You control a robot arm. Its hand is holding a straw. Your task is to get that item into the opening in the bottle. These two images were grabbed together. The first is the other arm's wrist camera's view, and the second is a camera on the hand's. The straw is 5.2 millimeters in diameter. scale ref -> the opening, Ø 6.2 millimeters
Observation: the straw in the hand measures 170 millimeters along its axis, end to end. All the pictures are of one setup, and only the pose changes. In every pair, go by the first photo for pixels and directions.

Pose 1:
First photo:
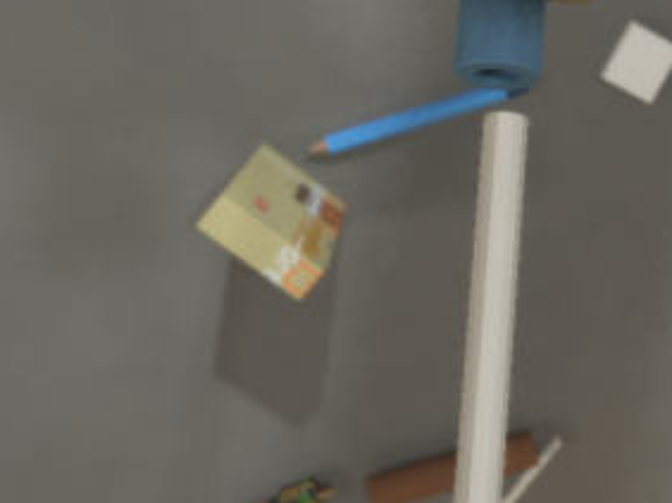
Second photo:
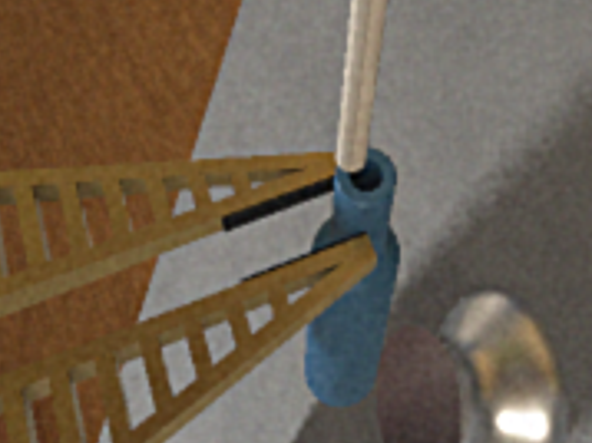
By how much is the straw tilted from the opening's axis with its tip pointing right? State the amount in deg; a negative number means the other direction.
0
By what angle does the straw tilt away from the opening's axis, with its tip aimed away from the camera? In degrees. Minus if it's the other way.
0
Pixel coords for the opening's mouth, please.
[496, 77]

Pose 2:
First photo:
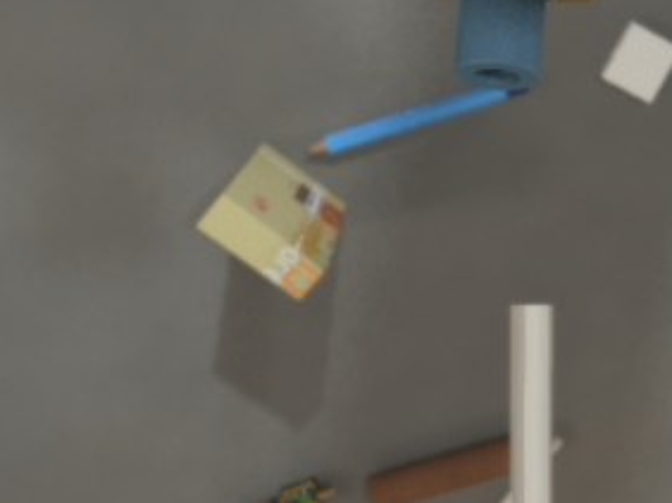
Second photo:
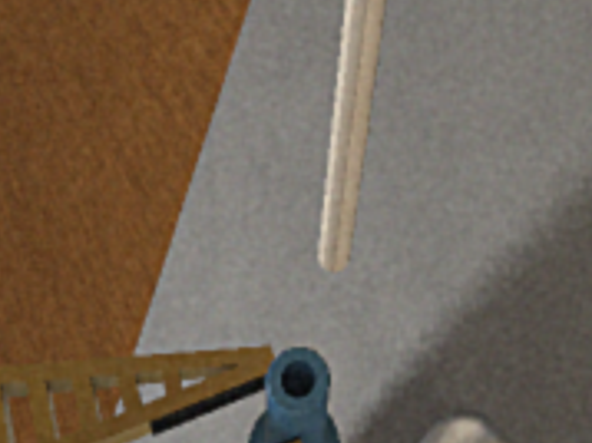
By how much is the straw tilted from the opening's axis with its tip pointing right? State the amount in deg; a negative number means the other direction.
-4
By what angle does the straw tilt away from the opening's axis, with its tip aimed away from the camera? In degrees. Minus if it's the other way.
-3
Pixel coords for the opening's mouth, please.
[496, 77]

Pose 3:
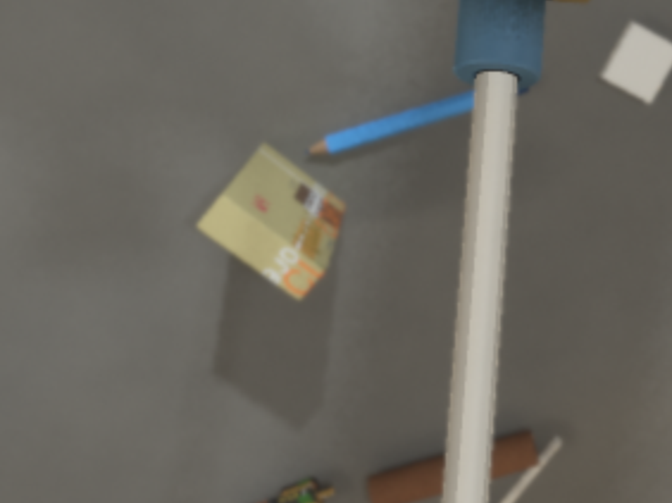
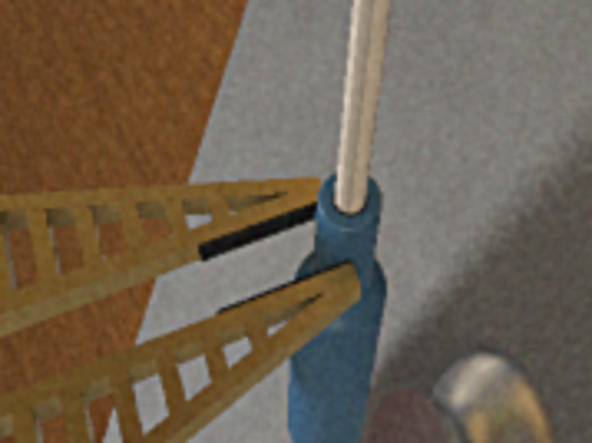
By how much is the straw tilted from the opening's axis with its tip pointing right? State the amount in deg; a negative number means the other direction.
0
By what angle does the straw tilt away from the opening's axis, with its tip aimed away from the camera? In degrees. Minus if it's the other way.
0
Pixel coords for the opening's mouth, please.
[496, 77]

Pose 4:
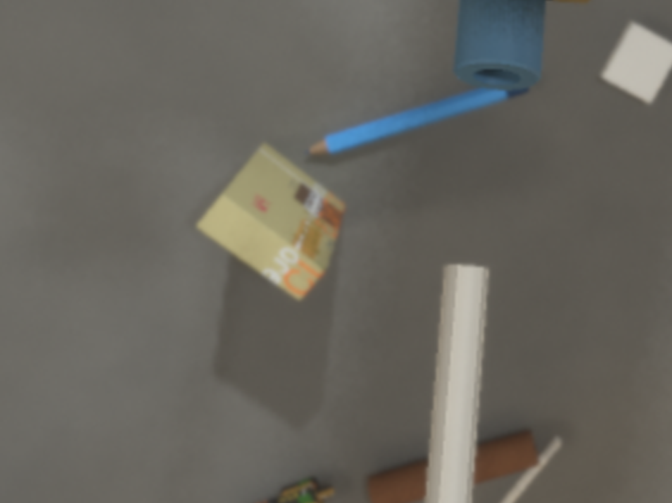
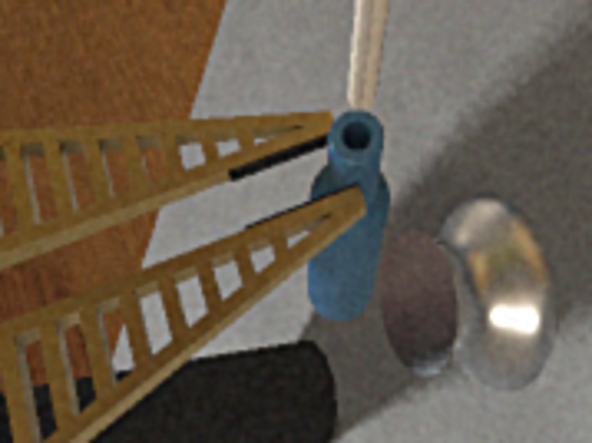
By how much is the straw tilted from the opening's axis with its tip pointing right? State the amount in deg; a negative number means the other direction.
0
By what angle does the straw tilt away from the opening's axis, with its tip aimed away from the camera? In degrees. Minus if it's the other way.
0
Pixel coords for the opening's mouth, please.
[496, 77]

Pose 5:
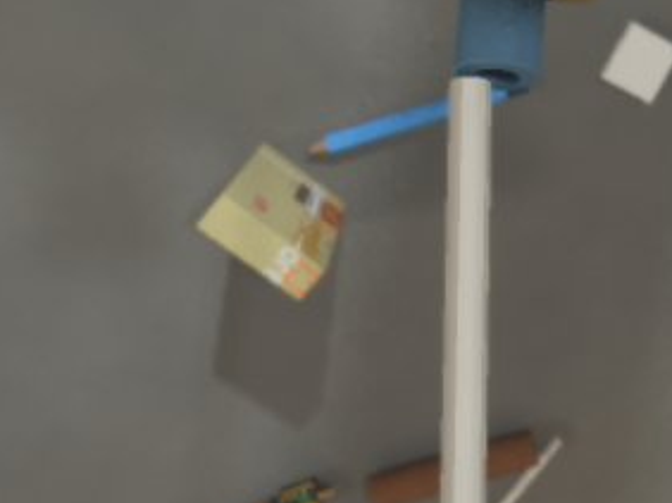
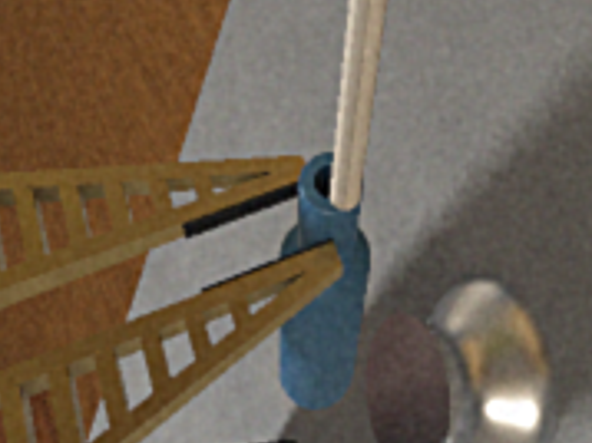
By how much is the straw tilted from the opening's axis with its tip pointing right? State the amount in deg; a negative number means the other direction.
-3
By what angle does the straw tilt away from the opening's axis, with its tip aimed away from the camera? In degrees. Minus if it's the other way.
-2
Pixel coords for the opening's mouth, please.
[496, 77]
